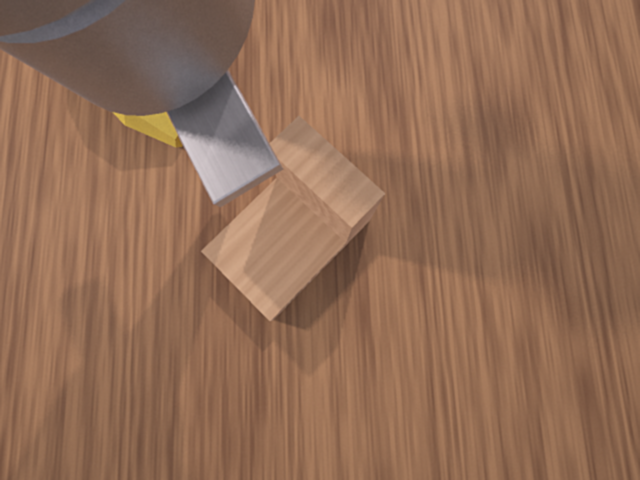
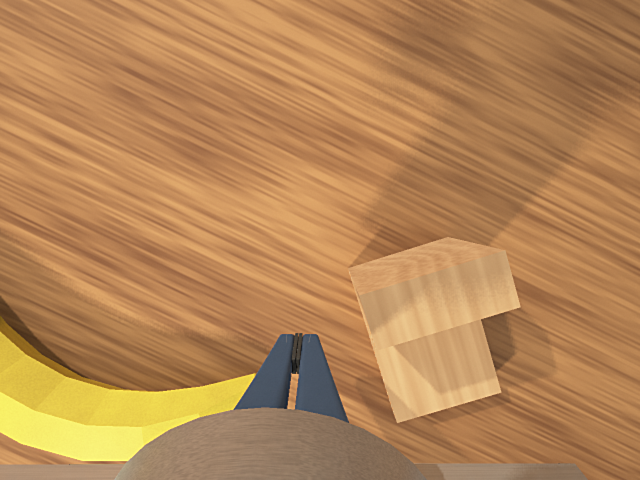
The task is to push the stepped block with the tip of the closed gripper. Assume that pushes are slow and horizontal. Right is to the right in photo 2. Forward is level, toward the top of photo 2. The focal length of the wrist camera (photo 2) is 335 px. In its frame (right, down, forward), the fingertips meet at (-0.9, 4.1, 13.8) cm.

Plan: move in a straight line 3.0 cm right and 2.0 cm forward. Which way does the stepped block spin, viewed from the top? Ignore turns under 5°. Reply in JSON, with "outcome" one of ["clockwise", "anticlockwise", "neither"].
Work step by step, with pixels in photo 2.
The push goes from (299, 340) to (372, 292).
In photo 2, it goes mostly right.
The center of mass is at (422, 312). Projected to the push's height, it's at (437, 327).
The push's line passes above the center of mass.
Pushing right, above the center of mass, turns it clockwise.
Answer: {"outcome": "clockwise"}

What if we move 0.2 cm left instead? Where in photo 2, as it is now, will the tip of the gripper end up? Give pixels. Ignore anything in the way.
(294, 339)

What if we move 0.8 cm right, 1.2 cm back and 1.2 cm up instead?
(319, 384)
